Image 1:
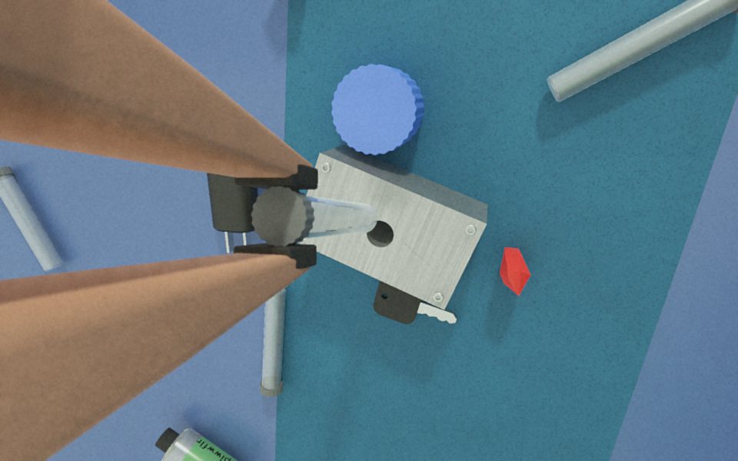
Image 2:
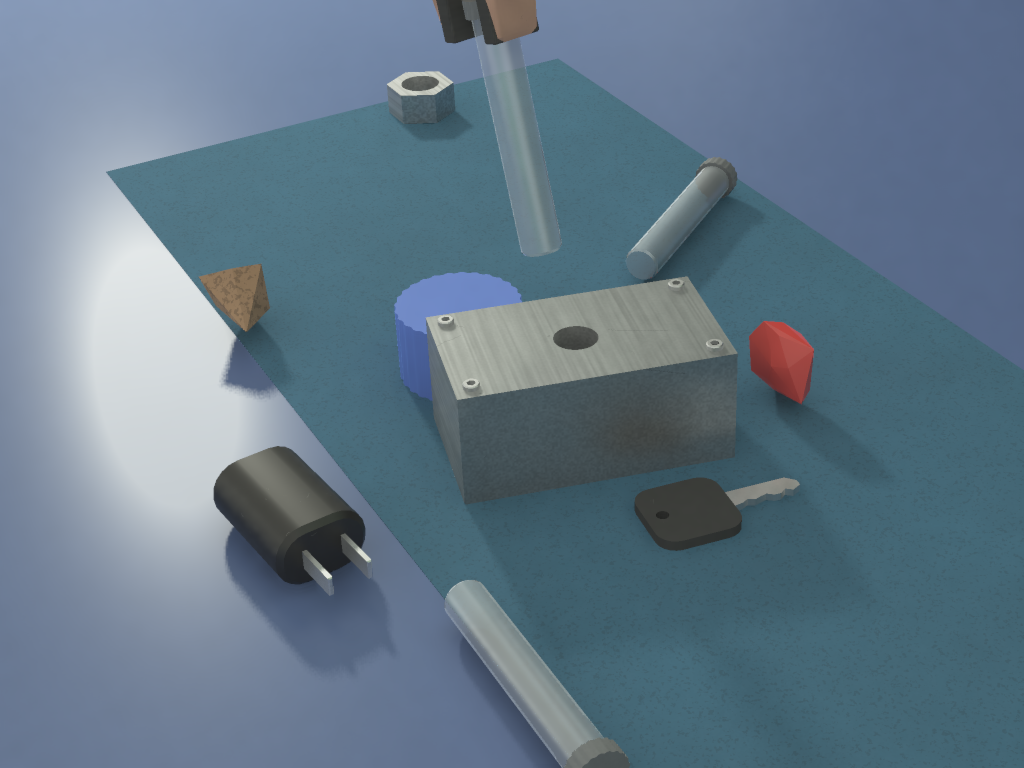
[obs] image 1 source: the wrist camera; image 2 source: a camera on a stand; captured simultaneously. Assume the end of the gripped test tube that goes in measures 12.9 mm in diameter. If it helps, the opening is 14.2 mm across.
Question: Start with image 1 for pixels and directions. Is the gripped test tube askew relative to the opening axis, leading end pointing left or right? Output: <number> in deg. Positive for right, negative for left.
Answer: 1.0

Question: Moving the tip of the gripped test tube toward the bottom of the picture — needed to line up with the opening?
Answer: yes

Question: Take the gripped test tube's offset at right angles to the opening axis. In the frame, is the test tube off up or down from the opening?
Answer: up

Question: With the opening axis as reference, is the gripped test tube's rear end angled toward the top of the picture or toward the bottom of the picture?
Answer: up

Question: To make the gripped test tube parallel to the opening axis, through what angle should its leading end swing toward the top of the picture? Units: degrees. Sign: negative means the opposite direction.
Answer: 15.5

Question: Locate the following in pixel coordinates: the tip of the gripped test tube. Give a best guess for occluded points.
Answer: (363, 218)

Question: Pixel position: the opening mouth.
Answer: (380, 234)

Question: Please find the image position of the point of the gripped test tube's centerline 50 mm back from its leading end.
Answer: (320, 217)

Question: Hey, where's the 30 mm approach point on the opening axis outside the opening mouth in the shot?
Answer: (363, 254)

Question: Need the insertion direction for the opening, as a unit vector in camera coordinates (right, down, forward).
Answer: [0.26, -0.29, 0.92]

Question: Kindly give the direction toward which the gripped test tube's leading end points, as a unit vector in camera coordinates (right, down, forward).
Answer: [0.27, -0.02, 0.96]

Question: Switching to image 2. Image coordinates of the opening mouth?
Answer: (575, 337)

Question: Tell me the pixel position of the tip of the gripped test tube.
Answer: (542, 250)

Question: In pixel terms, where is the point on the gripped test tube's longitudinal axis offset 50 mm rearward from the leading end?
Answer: (508, 92)

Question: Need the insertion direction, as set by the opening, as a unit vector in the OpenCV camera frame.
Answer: [0.04, 0.84, 0.55]

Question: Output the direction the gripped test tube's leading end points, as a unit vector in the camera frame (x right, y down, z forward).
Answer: [0.20, 0.92, 0.34]

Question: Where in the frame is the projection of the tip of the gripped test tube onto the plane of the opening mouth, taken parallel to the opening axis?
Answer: (545, 319)

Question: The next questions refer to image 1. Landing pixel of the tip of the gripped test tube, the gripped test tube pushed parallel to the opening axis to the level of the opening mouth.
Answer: (377, 204)
